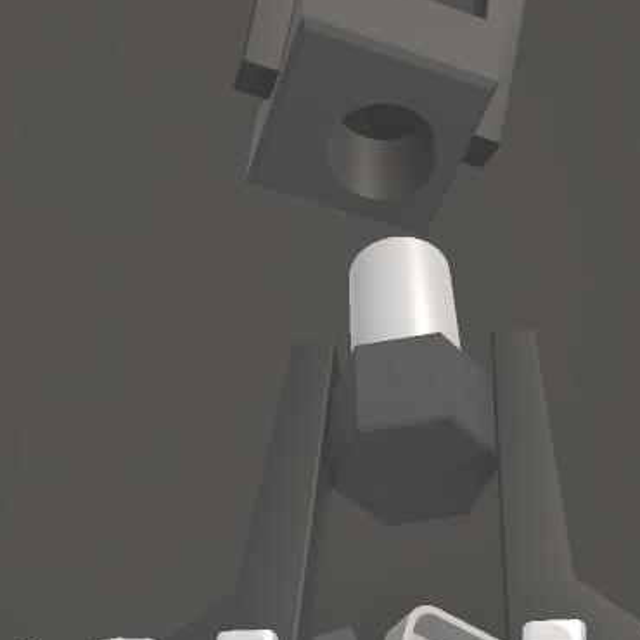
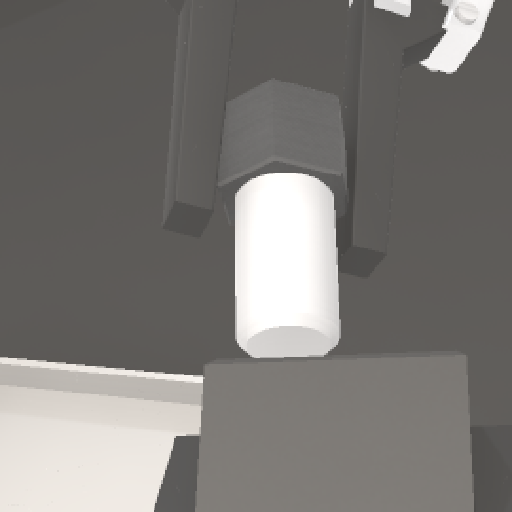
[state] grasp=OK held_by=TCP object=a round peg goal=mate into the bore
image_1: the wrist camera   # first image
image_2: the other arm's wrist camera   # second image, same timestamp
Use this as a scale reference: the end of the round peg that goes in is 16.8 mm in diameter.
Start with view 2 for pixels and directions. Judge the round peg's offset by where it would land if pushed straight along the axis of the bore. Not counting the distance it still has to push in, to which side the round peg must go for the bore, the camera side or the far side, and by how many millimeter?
To the camera side, 11.9 mm.

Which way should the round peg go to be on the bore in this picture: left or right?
right

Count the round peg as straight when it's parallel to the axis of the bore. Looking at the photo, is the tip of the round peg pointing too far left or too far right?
It's pointing too far right.

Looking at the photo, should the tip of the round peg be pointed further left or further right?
It should be pointed further left.

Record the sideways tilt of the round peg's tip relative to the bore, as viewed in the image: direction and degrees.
Right, 3°
